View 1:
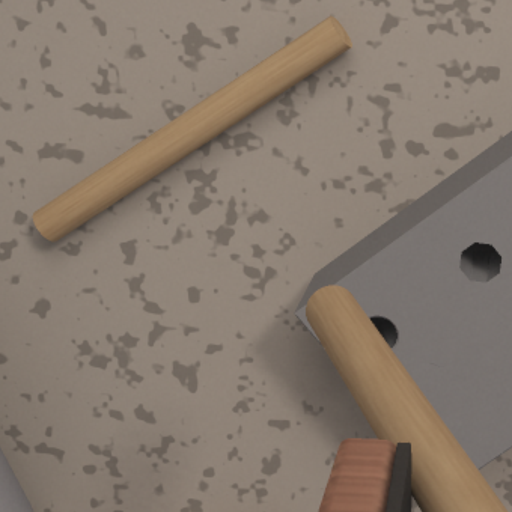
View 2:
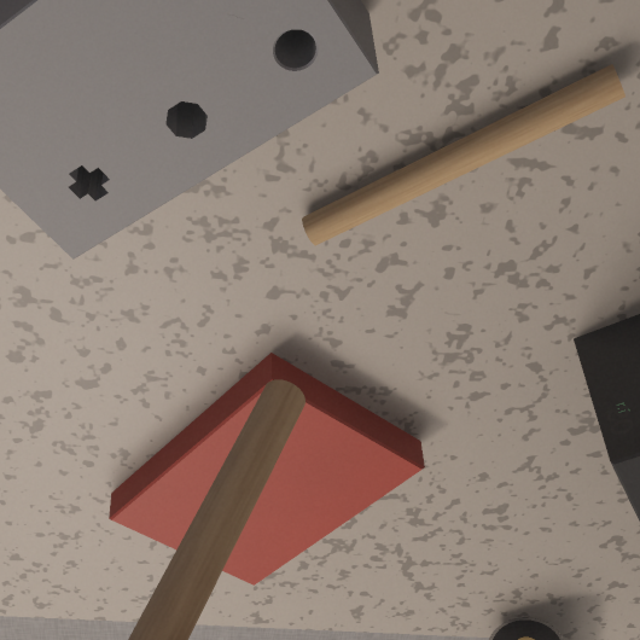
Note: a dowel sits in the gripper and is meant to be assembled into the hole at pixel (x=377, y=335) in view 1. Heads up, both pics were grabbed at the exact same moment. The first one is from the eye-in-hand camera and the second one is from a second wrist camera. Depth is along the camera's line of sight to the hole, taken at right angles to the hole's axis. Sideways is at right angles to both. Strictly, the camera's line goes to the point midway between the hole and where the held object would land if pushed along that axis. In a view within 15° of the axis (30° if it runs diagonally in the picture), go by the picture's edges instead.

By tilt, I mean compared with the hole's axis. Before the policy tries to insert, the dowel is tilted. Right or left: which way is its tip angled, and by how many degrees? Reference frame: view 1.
Left, 20 degrees
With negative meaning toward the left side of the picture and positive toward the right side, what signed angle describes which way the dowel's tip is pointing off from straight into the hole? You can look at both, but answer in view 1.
-20°
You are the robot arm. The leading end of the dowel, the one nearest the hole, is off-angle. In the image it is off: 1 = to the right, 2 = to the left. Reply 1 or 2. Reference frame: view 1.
2
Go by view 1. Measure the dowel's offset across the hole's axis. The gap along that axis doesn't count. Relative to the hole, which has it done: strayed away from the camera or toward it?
toward
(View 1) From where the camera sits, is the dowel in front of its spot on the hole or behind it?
in front
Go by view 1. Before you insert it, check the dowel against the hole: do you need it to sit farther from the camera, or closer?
Farther
